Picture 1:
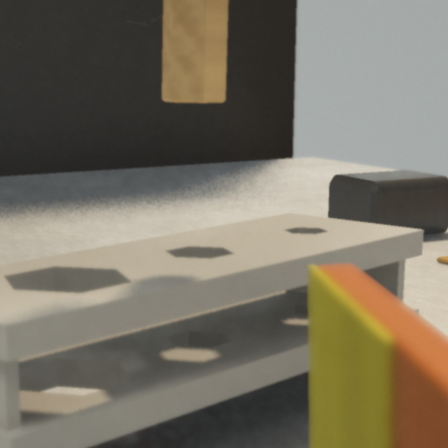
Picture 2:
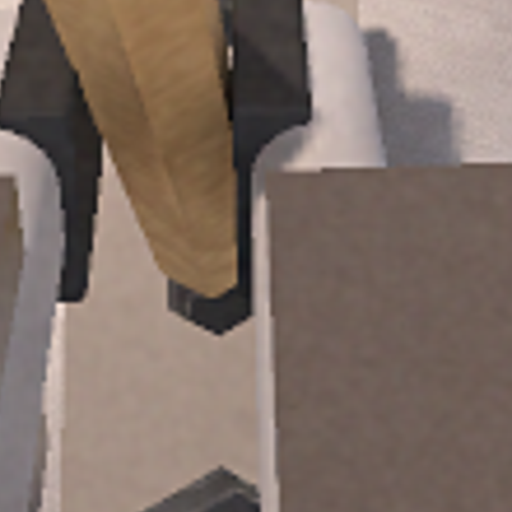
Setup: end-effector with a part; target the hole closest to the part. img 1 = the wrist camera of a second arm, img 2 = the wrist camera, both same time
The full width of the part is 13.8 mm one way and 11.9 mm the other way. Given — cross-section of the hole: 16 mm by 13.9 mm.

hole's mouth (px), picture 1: [199, 252]
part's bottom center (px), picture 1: [193, 101]
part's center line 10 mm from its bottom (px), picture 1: [194, 53]
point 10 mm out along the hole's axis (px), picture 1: [199, 208]
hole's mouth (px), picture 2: [218, 280]
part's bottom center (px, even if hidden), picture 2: [211, 243]
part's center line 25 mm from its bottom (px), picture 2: [187, 168]
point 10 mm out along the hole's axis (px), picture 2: [211, 261]
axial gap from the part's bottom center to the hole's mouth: 33.5 mm
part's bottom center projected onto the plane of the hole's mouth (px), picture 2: [235, 313]
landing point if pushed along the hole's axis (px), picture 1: [193, 256]
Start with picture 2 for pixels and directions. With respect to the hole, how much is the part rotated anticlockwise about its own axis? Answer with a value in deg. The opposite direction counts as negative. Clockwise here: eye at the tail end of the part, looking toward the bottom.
1
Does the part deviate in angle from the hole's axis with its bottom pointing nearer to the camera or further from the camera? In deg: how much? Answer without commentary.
1° nearer
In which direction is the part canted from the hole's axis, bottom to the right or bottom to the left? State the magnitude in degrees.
1° left
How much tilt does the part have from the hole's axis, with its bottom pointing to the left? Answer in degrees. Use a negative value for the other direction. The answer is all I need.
1
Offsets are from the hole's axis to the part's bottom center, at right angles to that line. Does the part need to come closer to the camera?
No.
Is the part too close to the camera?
Yes.
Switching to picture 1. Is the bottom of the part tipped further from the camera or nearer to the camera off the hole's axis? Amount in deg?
1° nearer
